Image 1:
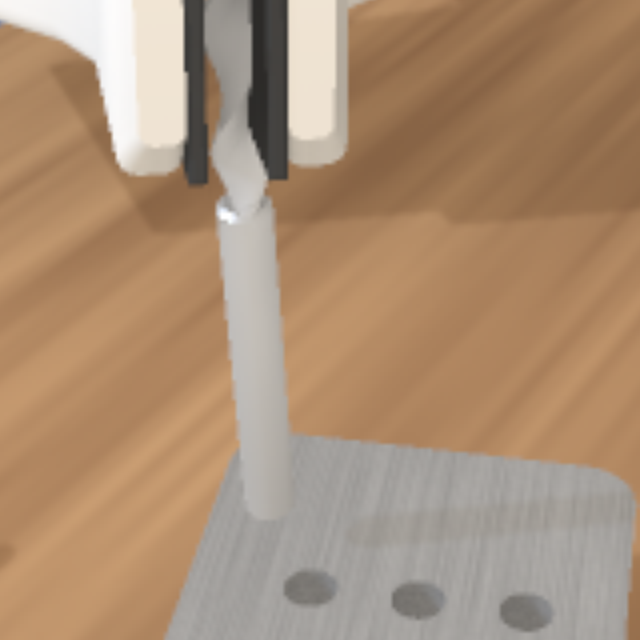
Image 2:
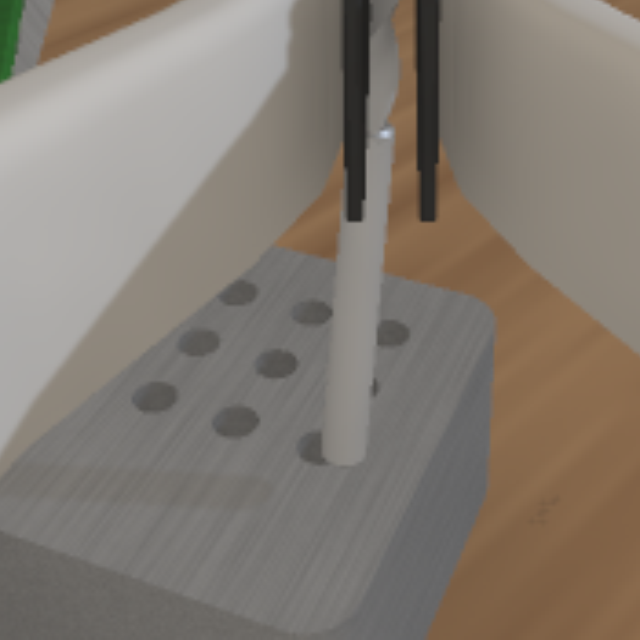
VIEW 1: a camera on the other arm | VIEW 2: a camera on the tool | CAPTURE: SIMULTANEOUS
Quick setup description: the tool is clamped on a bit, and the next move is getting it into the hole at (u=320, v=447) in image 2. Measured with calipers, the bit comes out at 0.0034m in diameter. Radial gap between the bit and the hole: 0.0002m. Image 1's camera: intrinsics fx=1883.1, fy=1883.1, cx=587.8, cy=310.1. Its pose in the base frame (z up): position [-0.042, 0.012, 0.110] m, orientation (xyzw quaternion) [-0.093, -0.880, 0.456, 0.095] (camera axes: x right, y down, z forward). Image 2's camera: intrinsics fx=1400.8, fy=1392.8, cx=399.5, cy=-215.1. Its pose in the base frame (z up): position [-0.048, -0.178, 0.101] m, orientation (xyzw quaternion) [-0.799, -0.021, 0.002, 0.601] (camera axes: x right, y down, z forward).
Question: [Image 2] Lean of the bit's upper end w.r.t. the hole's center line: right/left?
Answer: right
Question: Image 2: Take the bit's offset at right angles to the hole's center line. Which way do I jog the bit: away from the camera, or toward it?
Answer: away
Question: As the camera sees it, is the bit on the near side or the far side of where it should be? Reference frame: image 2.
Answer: the near side
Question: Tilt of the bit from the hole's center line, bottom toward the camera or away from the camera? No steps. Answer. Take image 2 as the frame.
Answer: toward
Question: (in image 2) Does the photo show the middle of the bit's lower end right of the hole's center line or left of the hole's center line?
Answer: right
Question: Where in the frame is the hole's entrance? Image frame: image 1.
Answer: (310, 587)
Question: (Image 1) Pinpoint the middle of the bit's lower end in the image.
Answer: (270, 505)
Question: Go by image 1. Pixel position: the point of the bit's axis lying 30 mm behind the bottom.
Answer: (240, 161)
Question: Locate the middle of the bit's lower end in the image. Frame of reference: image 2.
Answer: (343, 454)
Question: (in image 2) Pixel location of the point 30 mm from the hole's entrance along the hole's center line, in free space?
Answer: (323, 113)
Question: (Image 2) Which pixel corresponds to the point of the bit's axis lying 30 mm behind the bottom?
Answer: (375, 84)
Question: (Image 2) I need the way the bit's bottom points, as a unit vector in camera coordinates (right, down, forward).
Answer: [-0.08, 0.98, 0.18]
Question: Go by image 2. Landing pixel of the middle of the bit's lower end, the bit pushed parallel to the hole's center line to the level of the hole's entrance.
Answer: (342, 494)
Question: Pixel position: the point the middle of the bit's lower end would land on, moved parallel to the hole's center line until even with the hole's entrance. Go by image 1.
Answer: (271, 545)
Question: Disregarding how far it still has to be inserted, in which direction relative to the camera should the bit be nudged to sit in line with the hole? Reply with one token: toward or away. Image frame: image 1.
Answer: toward
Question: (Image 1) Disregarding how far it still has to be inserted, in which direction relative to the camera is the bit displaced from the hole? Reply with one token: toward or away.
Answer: away
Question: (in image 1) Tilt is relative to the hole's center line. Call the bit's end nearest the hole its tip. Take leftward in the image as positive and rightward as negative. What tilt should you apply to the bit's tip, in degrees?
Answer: 3°
